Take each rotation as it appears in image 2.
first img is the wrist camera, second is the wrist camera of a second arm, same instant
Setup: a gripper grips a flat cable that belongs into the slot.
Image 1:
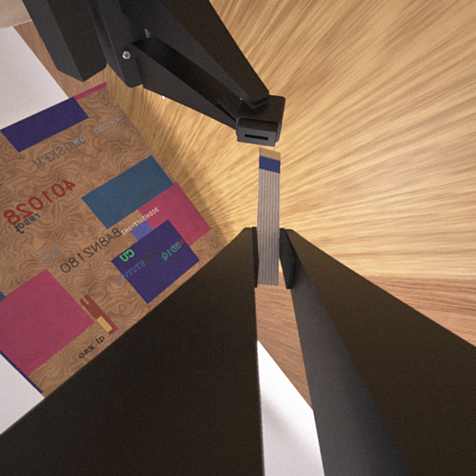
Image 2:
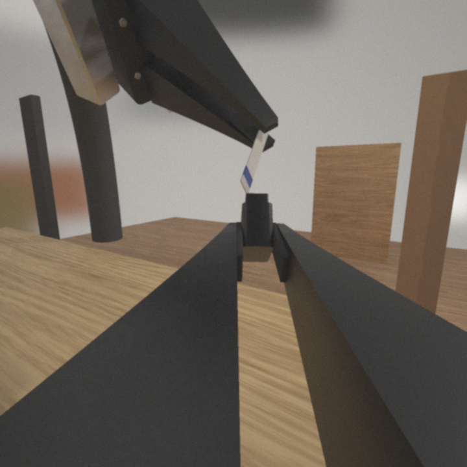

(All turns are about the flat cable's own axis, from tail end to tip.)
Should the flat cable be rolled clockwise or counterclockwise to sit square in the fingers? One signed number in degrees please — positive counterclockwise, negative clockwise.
-22.8

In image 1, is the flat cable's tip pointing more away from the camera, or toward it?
Away

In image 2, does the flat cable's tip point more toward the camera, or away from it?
Toward
